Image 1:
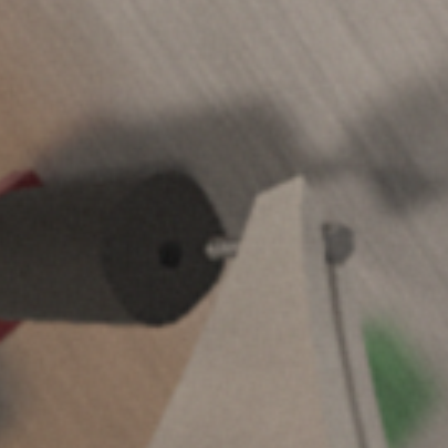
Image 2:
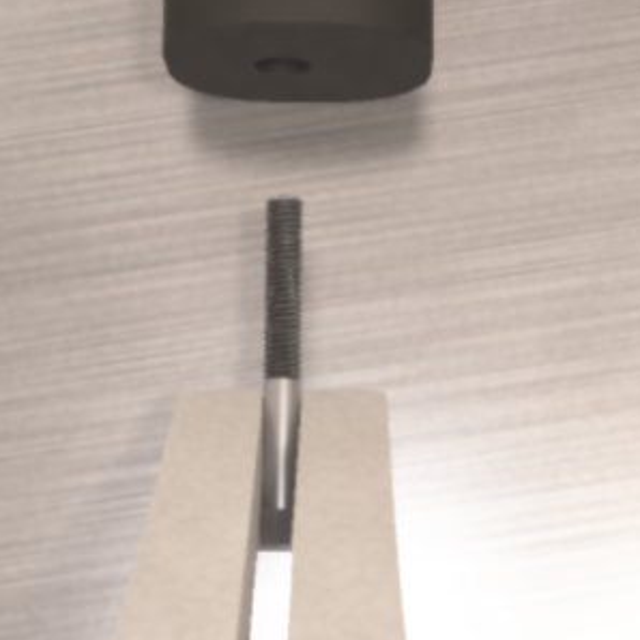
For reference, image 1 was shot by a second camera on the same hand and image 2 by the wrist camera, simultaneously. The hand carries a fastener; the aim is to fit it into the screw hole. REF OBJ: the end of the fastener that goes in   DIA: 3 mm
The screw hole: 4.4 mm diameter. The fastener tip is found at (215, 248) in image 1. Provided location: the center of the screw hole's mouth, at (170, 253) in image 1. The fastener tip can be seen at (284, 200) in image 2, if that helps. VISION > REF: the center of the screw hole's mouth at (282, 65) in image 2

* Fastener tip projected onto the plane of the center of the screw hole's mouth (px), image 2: (286, 67)
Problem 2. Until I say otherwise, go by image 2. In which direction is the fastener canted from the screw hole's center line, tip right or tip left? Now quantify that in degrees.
0 deg
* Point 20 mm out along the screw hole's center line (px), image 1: (256, 250)
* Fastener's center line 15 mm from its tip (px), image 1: (283, 245)
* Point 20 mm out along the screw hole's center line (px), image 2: (278, 322)
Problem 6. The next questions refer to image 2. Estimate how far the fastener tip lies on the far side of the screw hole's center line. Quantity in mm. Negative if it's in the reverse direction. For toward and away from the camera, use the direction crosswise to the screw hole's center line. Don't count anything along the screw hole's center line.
0.5
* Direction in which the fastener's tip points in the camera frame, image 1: [-0.71, 0.17, 0.68]
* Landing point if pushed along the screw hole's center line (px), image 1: (172, 250)
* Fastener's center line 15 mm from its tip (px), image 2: (282, 396)
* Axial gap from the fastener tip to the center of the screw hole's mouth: 10.5 mm
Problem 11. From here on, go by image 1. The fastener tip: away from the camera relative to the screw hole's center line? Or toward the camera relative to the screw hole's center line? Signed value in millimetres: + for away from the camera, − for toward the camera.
0.2
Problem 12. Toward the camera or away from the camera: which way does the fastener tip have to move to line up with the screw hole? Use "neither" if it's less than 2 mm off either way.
neither
